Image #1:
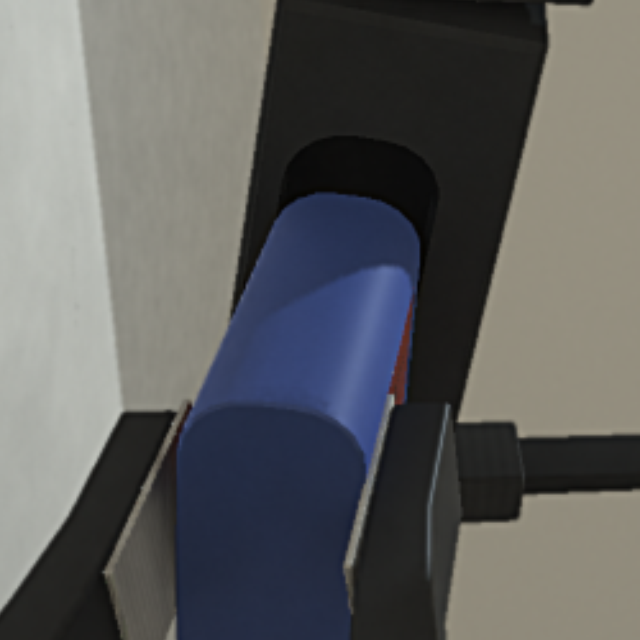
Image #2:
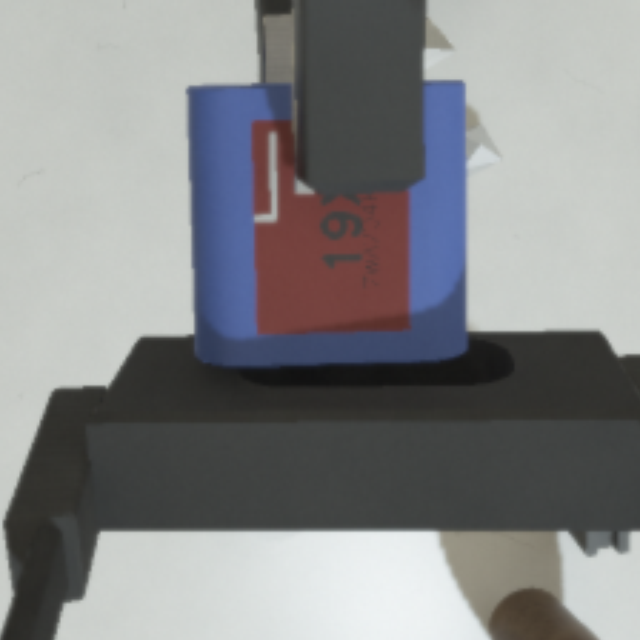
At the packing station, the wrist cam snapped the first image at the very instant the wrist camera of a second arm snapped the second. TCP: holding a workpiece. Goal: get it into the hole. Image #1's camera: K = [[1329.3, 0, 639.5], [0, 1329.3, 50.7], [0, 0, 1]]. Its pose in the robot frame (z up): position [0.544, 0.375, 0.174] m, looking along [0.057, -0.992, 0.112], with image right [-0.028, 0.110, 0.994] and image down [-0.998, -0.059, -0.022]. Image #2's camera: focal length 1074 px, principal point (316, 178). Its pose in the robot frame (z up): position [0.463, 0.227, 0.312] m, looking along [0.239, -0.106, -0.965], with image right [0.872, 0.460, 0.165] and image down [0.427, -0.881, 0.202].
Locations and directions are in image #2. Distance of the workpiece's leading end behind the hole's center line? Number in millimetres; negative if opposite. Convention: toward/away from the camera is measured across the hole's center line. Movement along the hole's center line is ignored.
-0.5
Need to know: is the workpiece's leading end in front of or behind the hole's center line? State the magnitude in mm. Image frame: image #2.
In front, 0.5 mm
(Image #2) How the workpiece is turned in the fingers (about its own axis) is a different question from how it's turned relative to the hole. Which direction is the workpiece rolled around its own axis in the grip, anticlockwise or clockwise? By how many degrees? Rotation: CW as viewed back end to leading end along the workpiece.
Clockwise, 10 degrees
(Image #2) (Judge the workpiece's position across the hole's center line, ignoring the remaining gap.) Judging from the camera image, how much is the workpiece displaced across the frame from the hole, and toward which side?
7.0 mm toward the left
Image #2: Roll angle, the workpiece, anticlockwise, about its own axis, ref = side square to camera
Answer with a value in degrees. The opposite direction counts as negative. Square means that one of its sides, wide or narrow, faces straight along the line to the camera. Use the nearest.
3
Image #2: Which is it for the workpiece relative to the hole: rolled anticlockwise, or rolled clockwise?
Anticlockwise
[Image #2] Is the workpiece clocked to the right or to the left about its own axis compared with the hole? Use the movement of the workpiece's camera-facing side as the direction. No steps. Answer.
Right
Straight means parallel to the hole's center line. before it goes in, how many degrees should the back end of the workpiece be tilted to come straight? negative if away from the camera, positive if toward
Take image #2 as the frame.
+5°
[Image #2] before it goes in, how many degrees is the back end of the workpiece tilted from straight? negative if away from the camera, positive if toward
-5°
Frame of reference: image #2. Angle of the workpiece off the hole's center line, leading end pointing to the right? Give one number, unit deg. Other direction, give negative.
-1
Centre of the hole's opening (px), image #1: (345, 274)
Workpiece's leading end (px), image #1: (340, 327)
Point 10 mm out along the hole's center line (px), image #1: (338, 319)
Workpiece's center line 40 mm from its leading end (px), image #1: (270, 547)
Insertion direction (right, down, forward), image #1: [-0.10, -0.44, 0.89]
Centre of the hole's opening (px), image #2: (375, 361)
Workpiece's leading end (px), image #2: (330, 347)
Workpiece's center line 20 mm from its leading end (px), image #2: (328, 223)
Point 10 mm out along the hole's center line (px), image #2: (373, 301)
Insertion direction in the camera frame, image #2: [0.03, 0.98, 0.20]
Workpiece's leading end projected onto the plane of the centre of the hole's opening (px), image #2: (331, 363)
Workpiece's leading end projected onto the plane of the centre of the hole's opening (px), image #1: (342, 315)
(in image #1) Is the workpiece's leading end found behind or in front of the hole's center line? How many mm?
Behind, 7.0 mm
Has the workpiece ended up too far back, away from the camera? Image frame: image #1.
Yes
